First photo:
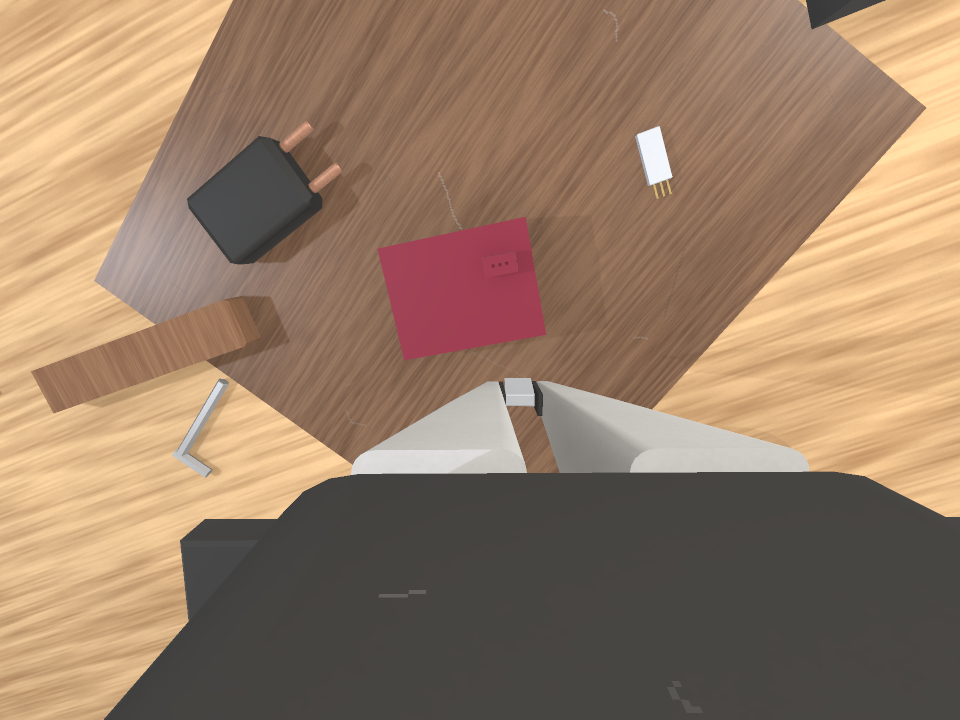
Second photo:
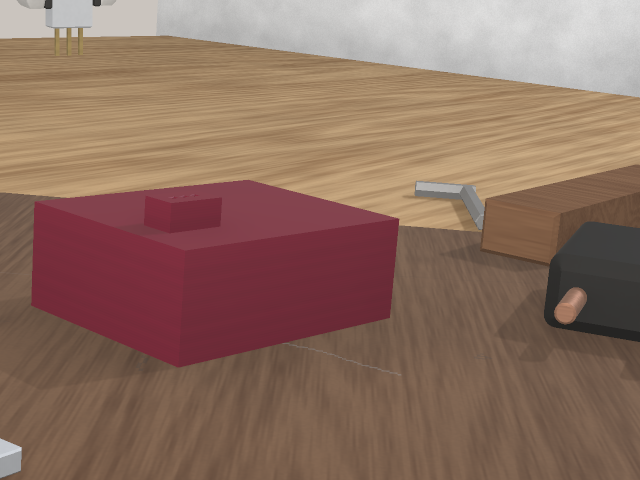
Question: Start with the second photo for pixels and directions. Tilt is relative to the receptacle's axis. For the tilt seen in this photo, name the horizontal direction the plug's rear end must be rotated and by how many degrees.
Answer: Right, 2°
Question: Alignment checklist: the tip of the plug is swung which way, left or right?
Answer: right
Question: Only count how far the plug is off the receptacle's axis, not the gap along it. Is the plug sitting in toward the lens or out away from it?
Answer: out
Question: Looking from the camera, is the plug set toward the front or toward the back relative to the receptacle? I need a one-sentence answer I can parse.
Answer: It is set toward the back.
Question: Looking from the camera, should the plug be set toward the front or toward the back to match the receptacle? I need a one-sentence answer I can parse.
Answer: It should be set toward the front.
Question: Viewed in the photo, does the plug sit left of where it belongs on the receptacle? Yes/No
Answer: Yes
